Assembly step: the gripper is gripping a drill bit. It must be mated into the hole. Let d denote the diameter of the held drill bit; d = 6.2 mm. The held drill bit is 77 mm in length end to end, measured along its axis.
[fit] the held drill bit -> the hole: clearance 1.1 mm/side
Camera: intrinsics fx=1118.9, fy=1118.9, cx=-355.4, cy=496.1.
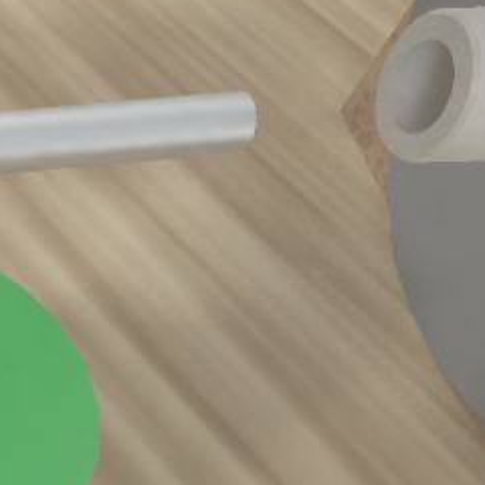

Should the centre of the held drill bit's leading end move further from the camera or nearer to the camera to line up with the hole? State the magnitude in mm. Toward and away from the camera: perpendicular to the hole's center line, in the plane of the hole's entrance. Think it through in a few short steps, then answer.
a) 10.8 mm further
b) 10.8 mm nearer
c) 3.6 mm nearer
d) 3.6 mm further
Leading end at x=242, y=122, hole at x=421, y=87
Gap along the axis ≈ 10.9 mm
Pushed straight in, it lands at x=345, y=119
Its miss has a component of 70.3 px further from the camera
Scale that way ≈ 6.53 px/mm
Offset = 70.3 / 6.53 = 10.8 mm
So: b
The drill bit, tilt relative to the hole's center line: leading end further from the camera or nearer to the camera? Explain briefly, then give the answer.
Leading end at x=242, y=122
20 mm back along its center line: x=60, y=138
If it were straight, that would be at x=54, y=126
The difference has a component of 6.3 px nearer to the camera
At about 3.66 px/mm, that's 6.3 / 3.66 = 1.7 mm
Its back end leans asin(1.7 / 20) = 5° that way, so its leading end points further from the camera
So: Further
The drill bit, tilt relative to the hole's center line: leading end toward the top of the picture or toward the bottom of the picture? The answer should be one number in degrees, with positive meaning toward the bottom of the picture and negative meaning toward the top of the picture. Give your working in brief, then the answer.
Leading end at x=242, y=122
20 mm back along its center line: x=60, y=138
If it were straight, that would be at x=54, y=126
The difference has a component of 11.8 px toward the bottom of the picture
At about 10.15 px/mm, that's 11.8 / 10.15 = 1.2 mm
Its back end leans asin(1.2 / 20) = 3° that way, so its leading end points toward the top of the picture
So: -3
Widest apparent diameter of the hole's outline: 98 px
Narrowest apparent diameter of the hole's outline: 59 px
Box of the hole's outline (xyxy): [390, 39, 454, 133]
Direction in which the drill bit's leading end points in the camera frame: [0.99, -0.11, 0.09]
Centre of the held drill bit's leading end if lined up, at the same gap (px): x=308, y=89
